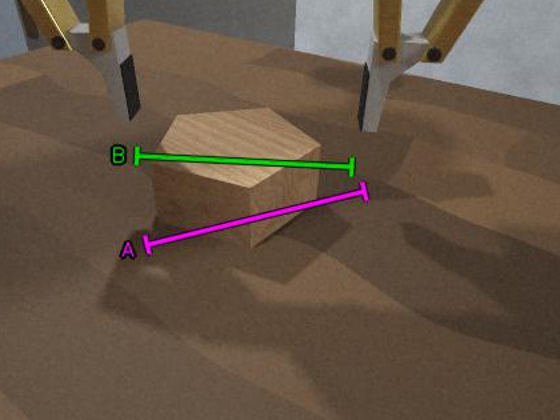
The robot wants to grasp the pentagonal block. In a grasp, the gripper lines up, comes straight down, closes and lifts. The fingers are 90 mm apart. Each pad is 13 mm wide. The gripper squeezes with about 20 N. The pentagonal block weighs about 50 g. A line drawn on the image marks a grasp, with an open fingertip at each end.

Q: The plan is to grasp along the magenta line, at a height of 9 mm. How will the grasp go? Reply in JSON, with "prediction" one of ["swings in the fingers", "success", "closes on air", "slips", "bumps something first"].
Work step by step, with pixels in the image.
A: Open fingertips: (147, 244) and (364, 191)
Way in: clear.
The fingers overlap it by 19 mm from their tips.
They meet a corner or a slope.
That's too steep for friction to hold.
Answer: {"prediction": "slips"}
